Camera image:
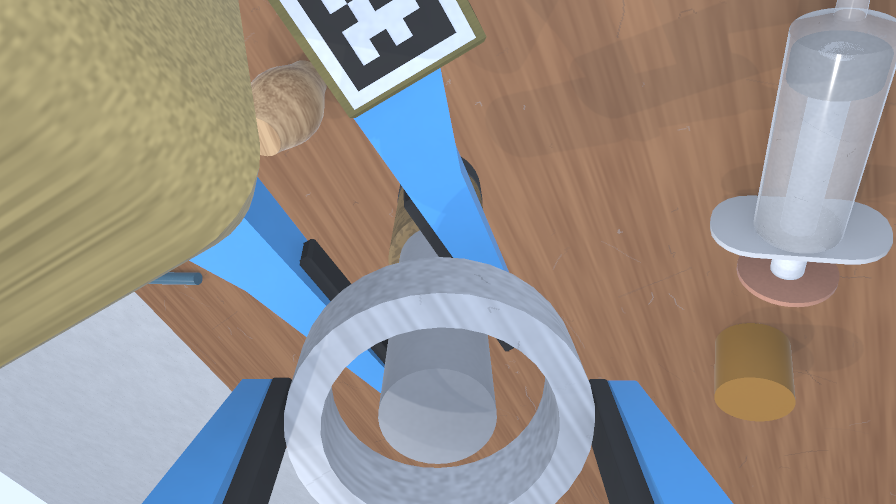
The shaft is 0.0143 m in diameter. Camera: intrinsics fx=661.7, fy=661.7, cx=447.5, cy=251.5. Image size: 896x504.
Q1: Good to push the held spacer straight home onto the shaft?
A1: No. Move the held spacer 8.5 mm away from the camera. Then push it straight on.
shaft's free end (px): (437, 418)
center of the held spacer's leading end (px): (438, 383)
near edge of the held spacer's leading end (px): (440, 256)
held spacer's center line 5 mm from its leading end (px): (439, 411)
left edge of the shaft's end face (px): (378, 417)
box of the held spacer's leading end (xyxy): [298, 257, 576, 490]
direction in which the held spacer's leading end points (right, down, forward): [-0.04, -0.39, 0.92]
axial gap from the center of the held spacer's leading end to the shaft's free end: 4.7 mm
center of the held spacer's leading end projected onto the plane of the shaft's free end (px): (439, 358)
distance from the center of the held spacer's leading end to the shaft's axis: 8.5 mm
